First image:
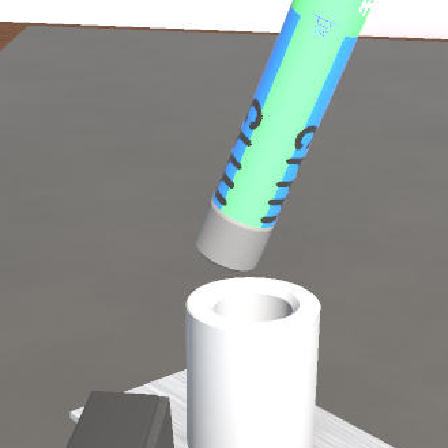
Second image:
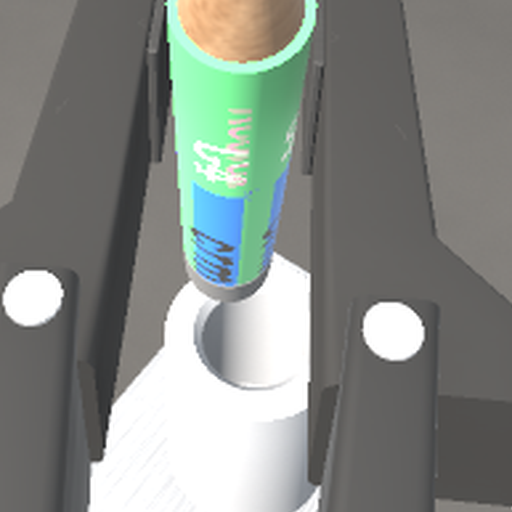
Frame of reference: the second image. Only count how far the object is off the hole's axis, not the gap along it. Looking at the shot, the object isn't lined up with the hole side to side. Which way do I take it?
Right

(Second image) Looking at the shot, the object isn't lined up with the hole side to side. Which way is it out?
Left

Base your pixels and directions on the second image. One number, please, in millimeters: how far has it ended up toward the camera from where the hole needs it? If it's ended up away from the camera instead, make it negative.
-5.7 mm

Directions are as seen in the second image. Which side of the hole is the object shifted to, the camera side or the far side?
The far side, 5.7 mm.

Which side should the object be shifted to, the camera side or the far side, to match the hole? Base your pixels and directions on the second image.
The camera side, 5.7 mm.

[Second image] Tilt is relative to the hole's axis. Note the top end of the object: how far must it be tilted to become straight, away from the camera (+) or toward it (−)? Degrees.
21°

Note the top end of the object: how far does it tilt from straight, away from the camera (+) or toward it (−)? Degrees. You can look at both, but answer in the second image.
-21°
